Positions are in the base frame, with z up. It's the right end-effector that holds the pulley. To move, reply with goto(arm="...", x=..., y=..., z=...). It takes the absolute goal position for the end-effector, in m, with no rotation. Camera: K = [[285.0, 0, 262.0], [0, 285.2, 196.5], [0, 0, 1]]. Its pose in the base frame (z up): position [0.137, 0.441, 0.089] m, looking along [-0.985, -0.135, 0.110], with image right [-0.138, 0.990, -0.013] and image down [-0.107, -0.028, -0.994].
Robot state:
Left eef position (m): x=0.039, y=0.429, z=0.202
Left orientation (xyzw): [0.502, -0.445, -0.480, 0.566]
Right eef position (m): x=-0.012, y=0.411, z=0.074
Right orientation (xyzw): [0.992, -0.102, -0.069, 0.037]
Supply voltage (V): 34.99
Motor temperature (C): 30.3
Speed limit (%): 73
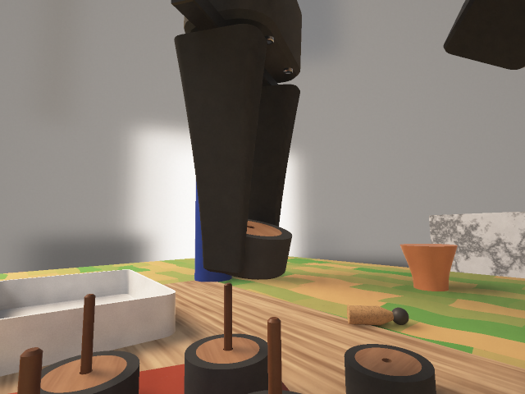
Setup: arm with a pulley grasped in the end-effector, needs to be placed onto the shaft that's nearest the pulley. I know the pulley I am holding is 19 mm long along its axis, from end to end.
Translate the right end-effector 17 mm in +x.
goto(arm="right", x=0.005, y=0.411, z=0.074)
